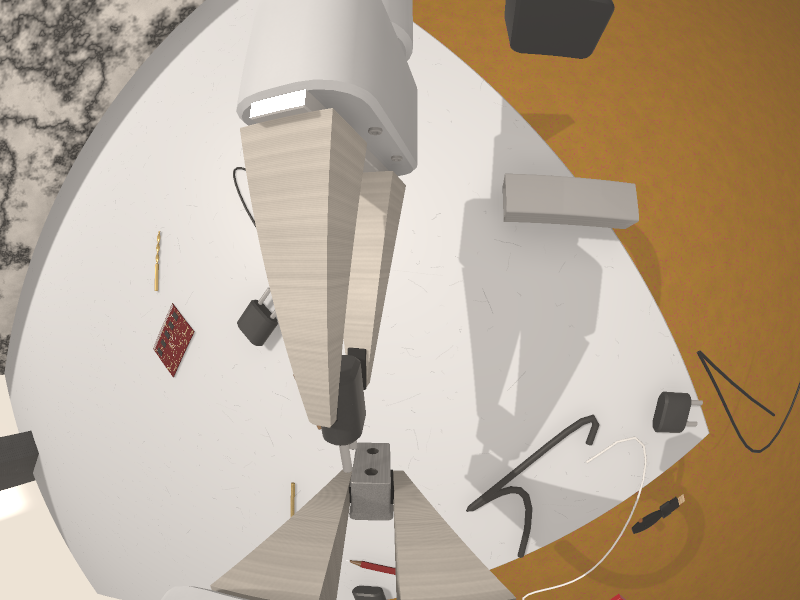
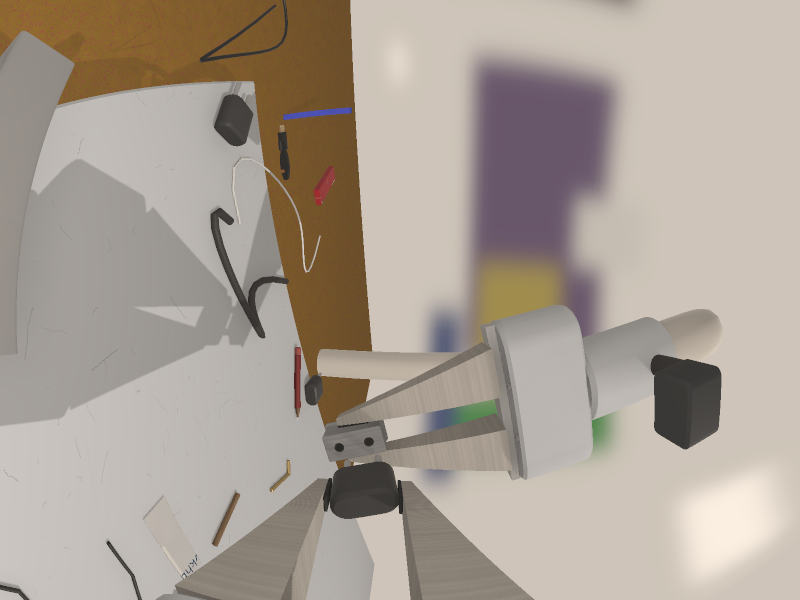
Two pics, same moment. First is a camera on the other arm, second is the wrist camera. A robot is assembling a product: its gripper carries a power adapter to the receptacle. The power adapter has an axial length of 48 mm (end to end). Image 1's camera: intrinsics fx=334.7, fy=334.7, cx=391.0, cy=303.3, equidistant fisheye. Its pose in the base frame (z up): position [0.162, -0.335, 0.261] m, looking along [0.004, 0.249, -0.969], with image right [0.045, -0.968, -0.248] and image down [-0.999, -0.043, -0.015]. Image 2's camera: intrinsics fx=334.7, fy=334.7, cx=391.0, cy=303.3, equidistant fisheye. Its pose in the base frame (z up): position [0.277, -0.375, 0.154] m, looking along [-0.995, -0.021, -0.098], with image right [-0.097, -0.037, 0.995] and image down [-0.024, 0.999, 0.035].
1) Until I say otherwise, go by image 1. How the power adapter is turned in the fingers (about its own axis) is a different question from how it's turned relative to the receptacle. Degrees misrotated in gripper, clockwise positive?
-12°
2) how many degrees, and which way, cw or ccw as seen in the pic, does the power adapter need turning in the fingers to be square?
12° cw
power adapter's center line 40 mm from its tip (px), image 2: (364, 496)
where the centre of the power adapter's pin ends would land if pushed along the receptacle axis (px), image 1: (351, 463)
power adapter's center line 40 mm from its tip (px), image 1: (340, 384)
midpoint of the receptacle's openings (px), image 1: (372, 460)
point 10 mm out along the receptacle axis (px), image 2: (352, 451)
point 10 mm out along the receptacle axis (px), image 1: (371, 444)
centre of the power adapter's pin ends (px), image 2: (362, 459)
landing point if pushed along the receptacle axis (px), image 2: (362, 457)
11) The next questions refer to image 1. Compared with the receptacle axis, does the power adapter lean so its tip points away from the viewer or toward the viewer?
away
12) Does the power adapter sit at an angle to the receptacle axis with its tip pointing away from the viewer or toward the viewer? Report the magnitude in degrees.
away, 2°
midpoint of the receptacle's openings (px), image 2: (353, 444)
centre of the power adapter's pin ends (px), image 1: (350, 458)
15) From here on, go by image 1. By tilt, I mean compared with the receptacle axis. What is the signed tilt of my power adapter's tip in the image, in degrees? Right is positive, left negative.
5°
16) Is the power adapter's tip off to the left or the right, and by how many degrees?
The right, 5°
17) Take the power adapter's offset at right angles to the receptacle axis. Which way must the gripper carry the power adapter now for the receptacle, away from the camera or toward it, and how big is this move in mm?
Away from the camera, 2 mm.
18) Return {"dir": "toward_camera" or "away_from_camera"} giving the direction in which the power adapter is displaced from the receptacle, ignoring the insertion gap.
{"dir": "toward_camera"}
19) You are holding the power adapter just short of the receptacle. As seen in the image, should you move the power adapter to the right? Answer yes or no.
Yes
